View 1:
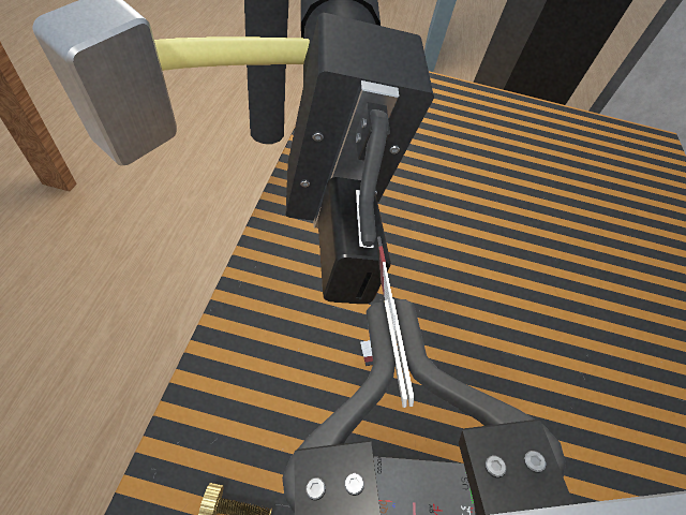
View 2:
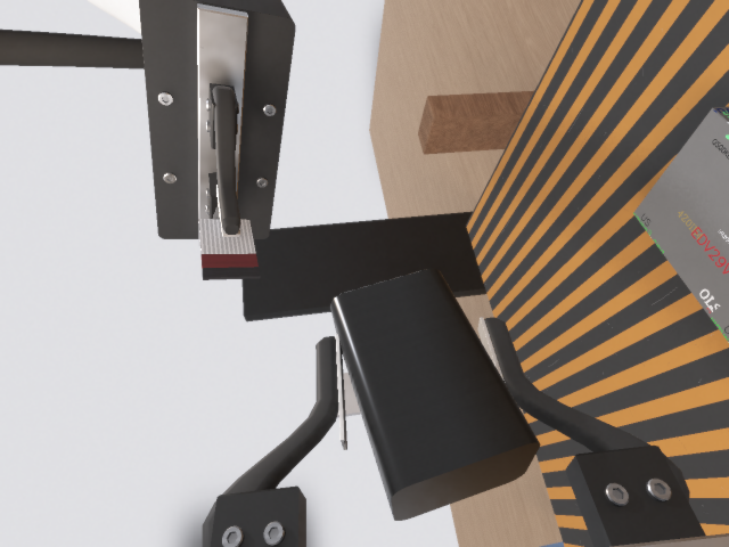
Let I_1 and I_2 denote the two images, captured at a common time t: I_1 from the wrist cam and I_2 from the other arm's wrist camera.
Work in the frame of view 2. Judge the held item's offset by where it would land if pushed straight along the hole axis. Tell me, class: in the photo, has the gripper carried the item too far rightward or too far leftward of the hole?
It has carried it too far leftward.
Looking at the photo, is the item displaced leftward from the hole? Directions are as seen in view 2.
Yes
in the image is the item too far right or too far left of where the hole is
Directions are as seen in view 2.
too far left
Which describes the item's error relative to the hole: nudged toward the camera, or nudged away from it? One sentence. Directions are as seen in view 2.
It's nudged toward the camera.
